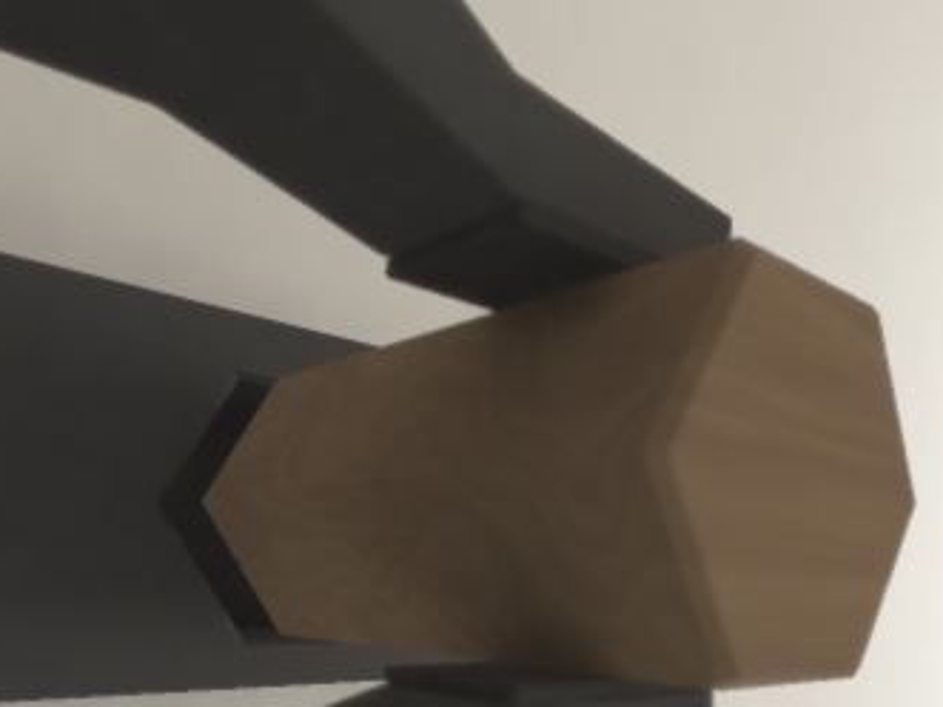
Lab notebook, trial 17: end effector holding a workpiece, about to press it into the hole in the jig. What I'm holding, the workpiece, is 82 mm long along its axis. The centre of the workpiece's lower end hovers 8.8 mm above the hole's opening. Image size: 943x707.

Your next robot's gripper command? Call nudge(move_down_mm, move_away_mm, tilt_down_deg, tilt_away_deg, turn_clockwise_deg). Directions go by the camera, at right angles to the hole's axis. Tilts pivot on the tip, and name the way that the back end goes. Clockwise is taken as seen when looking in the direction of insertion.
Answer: nudge(0.0, -0.1, 0, 0, 0)
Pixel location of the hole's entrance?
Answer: (315, 516)
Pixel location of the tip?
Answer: (343, 514)
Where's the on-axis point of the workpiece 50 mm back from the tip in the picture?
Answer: (569, 499)
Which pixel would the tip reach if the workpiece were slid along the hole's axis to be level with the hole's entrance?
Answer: (315, 516)
